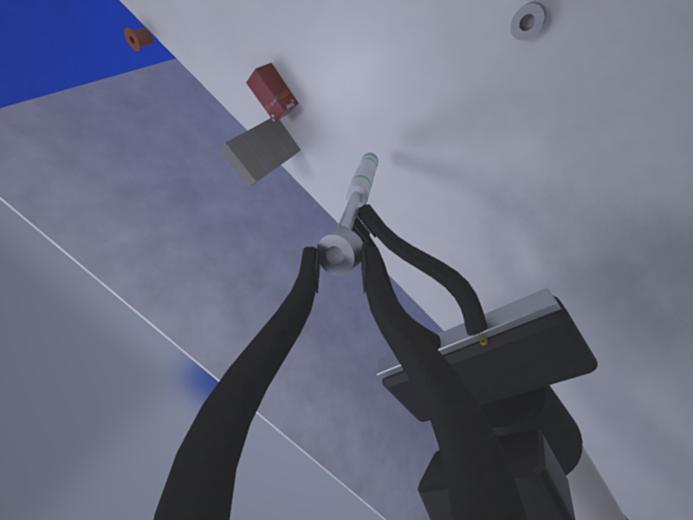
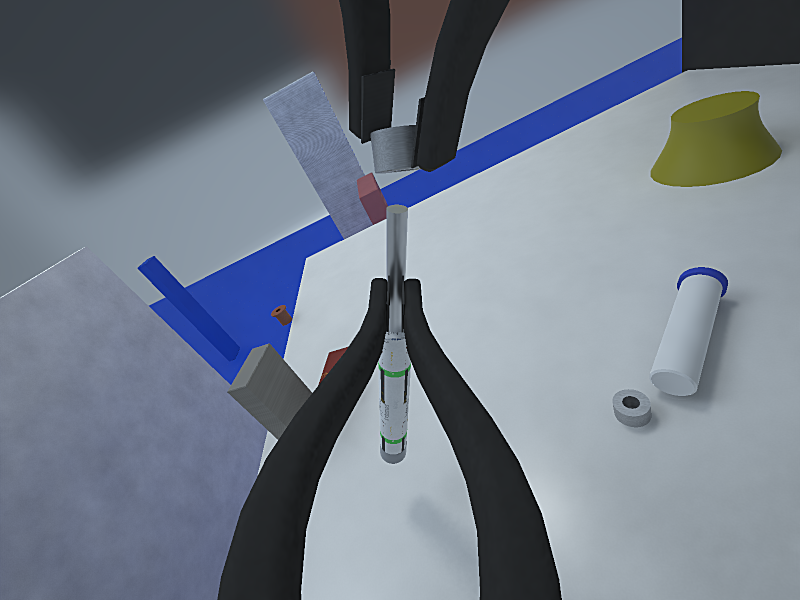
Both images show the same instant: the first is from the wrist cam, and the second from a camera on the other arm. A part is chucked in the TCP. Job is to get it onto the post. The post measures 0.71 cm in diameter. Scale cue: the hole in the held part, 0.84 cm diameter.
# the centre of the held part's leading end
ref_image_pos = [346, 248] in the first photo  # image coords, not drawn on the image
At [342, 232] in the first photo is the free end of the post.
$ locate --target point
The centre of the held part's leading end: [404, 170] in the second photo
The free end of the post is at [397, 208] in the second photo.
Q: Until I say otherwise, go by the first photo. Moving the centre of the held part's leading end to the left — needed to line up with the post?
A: Yes
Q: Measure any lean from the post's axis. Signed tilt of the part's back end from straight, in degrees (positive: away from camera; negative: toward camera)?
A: -5°
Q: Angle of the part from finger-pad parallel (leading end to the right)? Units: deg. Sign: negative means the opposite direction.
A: +27
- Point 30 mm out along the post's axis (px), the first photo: [330, 264]
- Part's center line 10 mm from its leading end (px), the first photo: [335, 255]
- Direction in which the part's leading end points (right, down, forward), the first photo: [0.44, -0.30, 0.84]
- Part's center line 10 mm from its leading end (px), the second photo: [401, 133]
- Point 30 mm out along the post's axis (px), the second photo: [398, 105]
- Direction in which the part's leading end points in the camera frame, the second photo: [0.11, 0.95, 0.31]
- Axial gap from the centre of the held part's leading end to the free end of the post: 1.3 cm
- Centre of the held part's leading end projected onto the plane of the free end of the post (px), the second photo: [403, 213]
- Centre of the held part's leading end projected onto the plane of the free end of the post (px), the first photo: [350, 235]
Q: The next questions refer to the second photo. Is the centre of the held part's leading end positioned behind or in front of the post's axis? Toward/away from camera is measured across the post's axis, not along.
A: In front
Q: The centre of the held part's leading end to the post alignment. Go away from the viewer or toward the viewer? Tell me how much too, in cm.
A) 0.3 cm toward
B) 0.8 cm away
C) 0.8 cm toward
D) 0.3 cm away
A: D
